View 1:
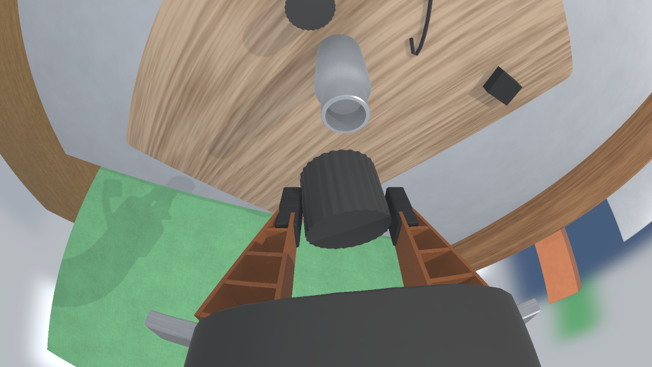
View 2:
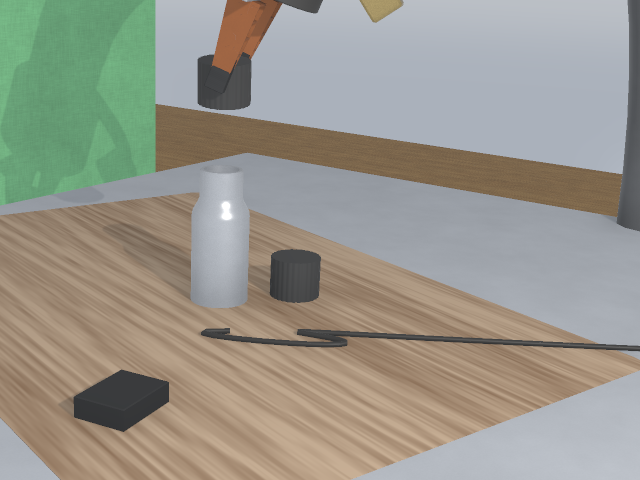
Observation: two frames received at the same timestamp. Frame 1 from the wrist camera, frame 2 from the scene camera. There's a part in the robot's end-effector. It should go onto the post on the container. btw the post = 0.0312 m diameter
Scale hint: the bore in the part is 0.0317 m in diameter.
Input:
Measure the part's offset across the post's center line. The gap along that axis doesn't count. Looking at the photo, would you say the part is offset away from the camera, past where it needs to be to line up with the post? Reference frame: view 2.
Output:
Yes
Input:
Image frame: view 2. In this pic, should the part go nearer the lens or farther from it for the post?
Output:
Nearer
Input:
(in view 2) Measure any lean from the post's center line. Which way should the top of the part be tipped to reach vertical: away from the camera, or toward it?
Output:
away
